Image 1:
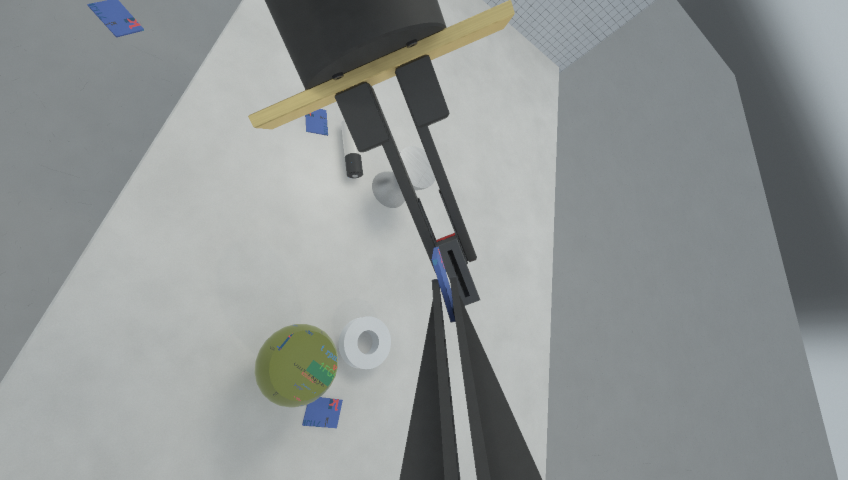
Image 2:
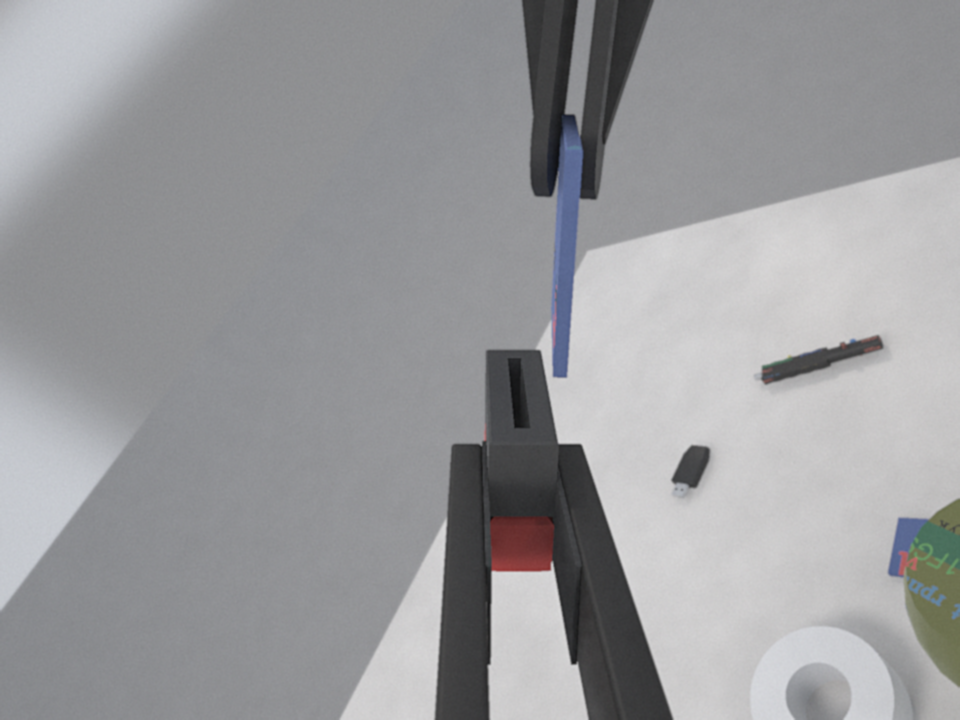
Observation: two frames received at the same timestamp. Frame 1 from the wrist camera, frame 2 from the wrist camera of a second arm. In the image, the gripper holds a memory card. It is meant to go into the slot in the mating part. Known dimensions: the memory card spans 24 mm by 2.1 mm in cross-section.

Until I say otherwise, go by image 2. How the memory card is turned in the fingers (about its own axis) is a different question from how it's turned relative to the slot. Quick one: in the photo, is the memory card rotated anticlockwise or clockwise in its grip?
It's rotated anticlockwise in its grip.
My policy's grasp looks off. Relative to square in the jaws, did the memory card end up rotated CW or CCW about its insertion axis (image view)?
CCW
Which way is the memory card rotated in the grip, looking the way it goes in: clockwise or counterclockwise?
counterclockwise
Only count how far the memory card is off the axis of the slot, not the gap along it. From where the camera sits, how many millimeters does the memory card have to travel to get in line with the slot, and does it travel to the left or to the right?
6 mm, to the left
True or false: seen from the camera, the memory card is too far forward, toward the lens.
True
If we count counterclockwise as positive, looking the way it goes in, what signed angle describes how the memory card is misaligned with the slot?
-5°
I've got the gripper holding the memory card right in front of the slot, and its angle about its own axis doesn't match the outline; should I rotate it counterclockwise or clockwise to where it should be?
Rotate it 5° counterclockwise.
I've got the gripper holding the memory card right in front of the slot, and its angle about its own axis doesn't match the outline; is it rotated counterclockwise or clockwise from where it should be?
It's rotated 5° clockwise from where it should be.
